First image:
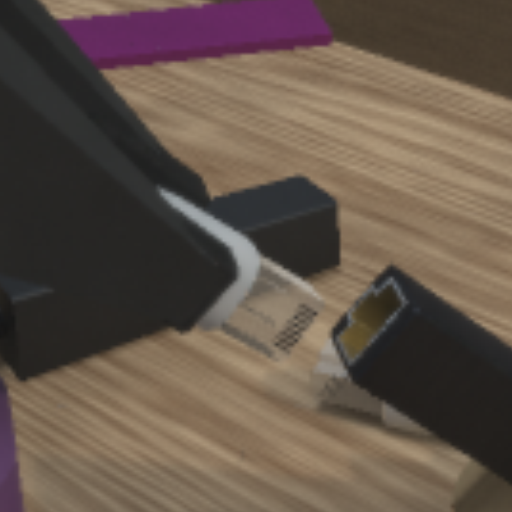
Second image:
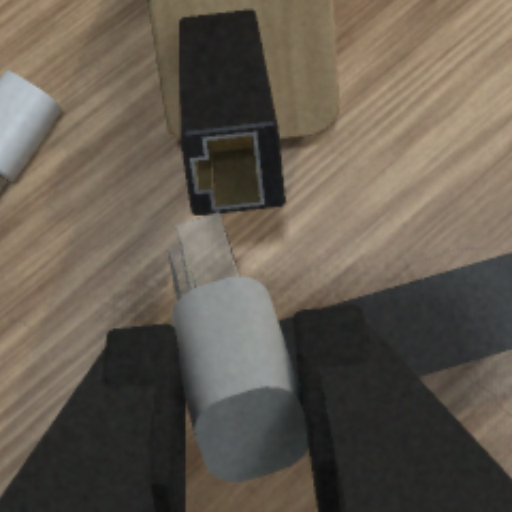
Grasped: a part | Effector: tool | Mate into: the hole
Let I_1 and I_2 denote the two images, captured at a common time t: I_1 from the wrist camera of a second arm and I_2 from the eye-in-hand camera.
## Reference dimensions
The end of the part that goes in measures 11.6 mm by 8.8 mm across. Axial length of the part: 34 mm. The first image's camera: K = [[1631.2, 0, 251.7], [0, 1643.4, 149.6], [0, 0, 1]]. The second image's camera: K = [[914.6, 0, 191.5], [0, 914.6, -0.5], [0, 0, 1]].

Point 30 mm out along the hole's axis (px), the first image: (221, 220)
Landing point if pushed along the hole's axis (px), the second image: (206, 221)
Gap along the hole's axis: 6.3 mm
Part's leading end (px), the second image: (207, 248)
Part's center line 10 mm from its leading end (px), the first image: (249, 297)
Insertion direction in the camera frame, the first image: [0.74, 0.52, 0.42]
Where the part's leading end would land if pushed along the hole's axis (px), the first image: (326, 343)
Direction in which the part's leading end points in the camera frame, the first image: [0.72, 0.46, 0.53]
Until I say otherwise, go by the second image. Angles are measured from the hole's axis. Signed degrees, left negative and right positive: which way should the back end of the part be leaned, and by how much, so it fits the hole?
-7°
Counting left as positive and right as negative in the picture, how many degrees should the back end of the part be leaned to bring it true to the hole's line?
7°
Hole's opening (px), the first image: (371, 321)
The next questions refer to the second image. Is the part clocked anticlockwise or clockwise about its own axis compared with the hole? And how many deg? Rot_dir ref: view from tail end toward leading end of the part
8° anticlockwise
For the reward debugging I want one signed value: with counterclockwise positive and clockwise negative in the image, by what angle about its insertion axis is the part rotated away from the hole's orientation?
8°
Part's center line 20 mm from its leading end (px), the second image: (231, 347)
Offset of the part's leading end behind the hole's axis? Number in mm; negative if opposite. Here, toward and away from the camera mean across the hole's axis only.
8.8
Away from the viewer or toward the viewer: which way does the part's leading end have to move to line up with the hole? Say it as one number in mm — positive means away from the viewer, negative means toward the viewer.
-8.8
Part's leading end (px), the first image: (296, 324)
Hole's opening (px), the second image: (233, 171)
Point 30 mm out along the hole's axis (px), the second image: (248, 314)
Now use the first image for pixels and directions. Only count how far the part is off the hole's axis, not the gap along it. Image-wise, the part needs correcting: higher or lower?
Higher
